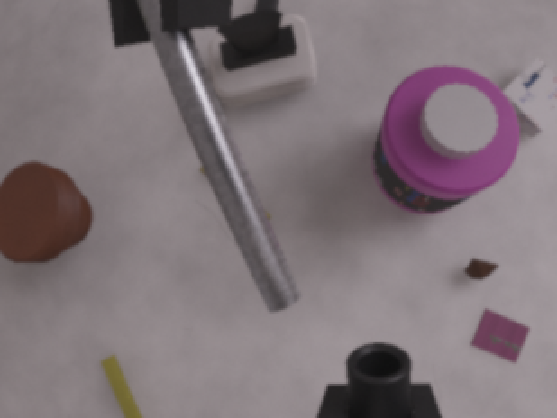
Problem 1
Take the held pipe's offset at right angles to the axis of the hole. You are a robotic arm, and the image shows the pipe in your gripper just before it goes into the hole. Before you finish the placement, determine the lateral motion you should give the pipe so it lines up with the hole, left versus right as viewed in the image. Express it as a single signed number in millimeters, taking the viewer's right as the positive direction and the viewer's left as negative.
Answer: +19 mm

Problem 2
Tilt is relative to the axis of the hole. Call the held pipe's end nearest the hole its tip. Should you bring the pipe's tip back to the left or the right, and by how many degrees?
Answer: The left, 18.0°

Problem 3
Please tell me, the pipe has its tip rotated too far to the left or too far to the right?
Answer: Too far to the right.

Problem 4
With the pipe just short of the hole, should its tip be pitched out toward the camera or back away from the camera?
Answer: Back away from the camera

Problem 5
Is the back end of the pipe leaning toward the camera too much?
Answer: No

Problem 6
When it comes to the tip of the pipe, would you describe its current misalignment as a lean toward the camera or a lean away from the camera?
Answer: Toward

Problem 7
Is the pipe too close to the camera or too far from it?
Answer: Too far

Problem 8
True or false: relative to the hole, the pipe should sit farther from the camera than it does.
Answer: False

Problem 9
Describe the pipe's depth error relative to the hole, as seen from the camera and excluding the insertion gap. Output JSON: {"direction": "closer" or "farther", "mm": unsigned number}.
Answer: {"direction": "farther", "mm": 14}
